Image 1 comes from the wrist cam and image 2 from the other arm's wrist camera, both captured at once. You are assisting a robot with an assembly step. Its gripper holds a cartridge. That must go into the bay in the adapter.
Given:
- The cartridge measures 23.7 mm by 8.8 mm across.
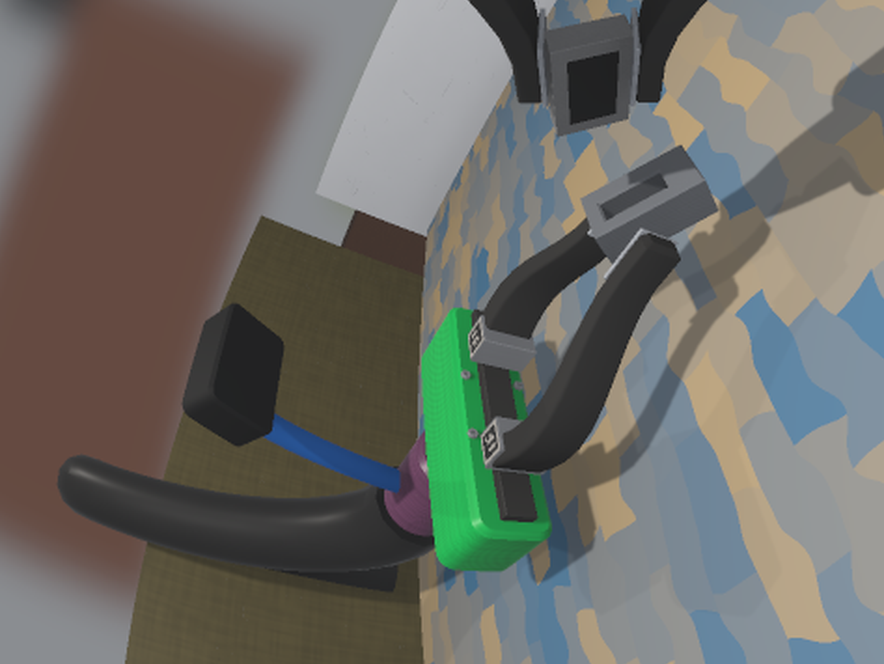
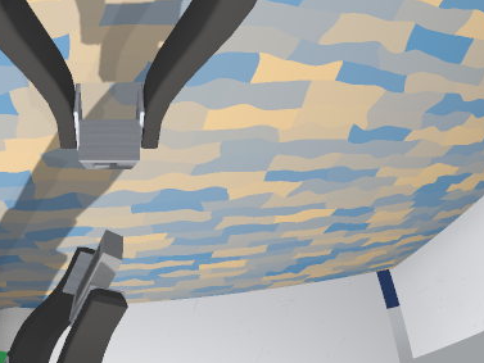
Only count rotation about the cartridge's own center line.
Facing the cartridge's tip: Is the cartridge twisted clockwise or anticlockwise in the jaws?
clockwise
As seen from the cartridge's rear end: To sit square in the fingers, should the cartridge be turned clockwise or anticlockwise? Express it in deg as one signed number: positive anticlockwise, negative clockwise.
-17
